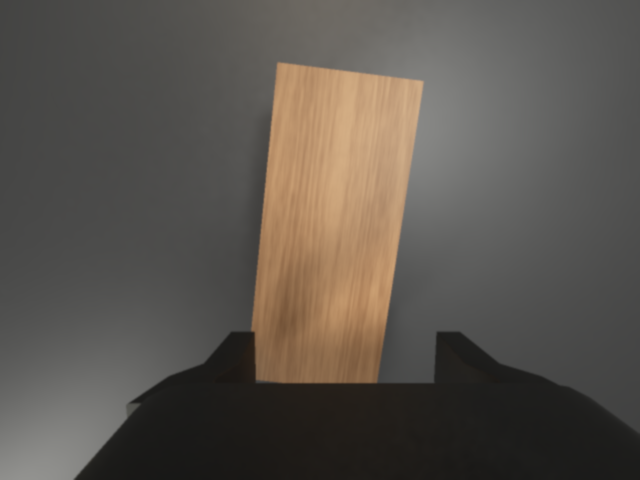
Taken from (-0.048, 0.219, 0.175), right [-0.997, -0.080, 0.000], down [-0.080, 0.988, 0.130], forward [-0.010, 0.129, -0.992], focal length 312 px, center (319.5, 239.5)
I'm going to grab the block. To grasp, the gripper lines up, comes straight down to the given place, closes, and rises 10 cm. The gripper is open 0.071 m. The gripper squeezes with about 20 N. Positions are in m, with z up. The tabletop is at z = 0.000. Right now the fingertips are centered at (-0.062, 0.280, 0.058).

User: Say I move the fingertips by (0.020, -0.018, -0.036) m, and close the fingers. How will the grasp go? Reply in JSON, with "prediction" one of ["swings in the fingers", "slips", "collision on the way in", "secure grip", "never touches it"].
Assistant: {"prediction": "collision on the way in"}
